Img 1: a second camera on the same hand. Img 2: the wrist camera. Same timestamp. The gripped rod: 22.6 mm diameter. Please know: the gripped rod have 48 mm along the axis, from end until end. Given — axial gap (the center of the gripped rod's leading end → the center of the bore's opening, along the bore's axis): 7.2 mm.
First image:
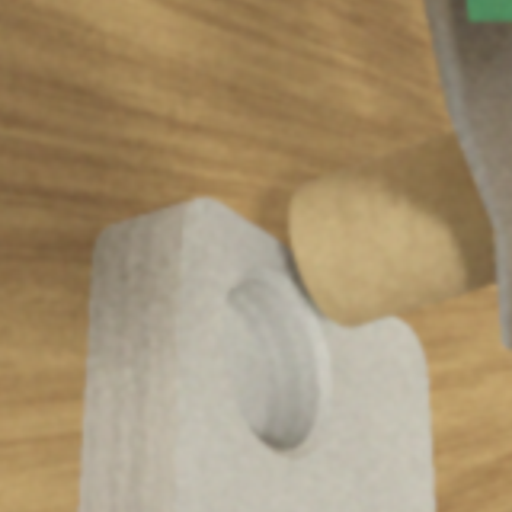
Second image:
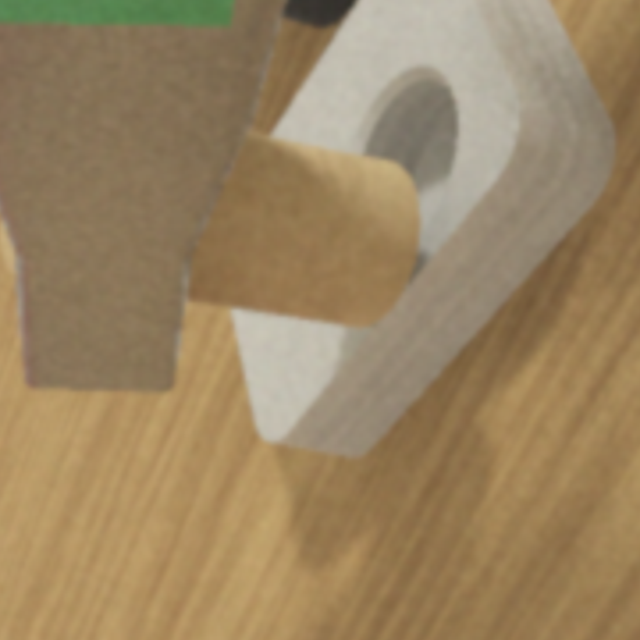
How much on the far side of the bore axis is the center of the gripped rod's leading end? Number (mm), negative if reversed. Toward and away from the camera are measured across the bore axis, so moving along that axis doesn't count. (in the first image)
9
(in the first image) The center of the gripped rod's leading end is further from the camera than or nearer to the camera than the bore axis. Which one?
Further
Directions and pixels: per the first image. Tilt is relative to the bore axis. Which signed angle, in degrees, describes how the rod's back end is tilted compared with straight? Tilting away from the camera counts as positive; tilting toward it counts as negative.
+2°
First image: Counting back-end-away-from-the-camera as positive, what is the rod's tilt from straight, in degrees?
2 degrees
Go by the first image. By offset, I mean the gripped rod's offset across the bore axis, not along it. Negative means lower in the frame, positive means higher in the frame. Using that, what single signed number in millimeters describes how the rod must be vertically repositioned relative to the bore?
-13 mm
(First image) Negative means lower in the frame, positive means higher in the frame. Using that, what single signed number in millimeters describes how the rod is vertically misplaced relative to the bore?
+13 mm
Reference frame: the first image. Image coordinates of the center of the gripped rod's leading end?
(330, 255)
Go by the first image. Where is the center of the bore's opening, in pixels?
(281, 362)
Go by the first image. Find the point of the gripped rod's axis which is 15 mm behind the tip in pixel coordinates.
(421, 225)
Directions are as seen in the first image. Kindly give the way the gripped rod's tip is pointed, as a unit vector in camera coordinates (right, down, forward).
[-0.91, 0.27, 0.31]
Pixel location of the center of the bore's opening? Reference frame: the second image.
(396, 163)
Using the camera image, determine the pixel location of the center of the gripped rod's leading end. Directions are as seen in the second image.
(368, 244)
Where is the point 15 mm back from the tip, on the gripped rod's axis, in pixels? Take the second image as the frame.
(271, 226)
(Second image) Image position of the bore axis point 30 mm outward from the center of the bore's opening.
(207, 112)
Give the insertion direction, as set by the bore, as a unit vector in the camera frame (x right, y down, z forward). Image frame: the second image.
[0.93, 0.19, 0.31]
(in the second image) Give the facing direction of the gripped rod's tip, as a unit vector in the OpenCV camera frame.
[0.93, 0.13, 0.35]
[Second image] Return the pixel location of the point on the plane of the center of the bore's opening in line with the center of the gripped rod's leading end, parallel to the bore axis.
(414, 256)
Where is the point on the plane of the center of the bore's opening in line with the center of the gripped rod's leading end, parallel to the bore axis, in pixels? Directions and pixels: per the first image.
(289, 266)
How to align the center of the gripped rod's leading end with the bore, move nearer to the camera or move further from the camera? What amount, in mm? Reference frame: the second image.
11 mm further
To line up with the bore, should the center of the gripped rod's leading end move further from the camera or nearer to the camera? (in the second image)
Further
